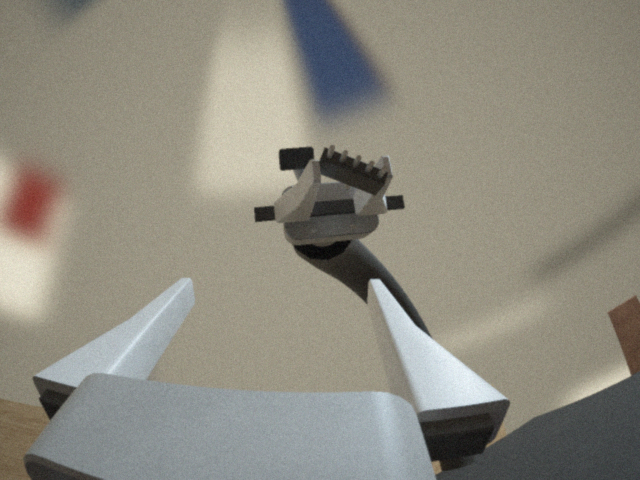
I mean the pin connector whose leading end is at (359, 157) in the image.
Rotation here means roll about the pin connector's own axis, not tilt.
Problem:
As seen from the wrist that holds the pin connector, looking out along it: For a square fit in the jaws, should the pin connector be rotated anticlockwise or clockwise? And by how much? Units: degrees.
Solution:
26° clockwise
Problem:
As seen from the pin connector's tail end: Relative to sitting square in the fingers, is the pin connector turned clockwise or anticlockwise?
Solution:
anticlockwise
